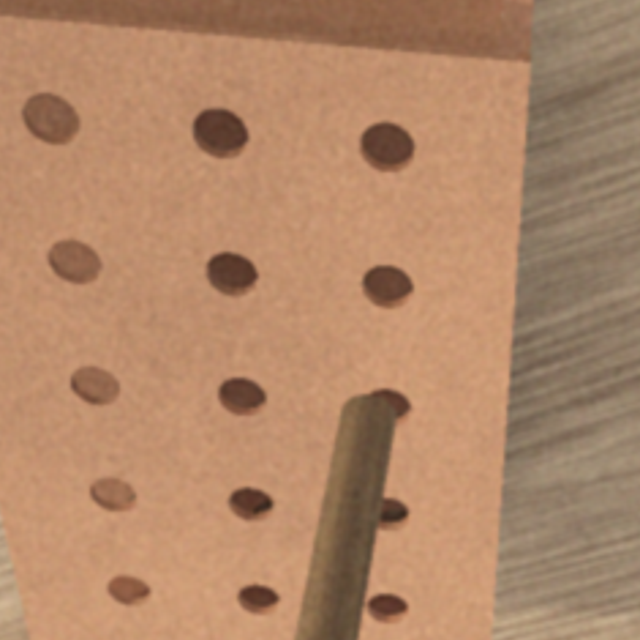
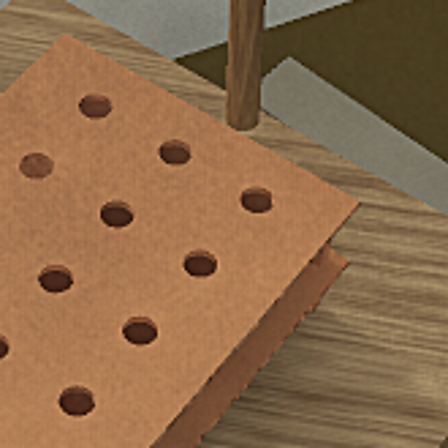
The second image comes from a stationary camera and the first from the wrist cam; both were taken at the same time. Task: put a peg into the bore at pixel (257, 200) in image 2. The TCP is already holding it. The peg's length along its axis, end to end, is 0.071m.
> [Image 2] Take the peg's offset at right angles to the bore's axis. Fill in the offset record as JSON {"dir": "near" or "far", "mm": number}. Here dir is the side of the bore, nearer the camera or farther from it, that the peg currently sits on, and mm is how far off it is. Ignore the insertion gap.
{"dir": "near", "mm": 9.7}

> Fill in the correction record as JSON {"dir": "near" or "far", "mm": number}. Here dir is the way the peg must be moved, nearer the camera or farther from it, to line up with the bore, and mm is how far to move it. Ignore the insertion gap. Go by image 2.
{"dir": "far", "mm": 9.7}

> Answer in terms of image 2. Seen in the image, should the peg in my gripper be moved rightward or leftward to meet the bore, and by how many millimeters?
Rightward, 4.4 mm

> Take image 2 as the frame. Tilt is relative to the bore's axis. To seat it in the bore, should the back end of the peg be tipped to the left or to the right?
right

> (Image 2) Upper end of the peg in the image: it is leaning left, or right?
left
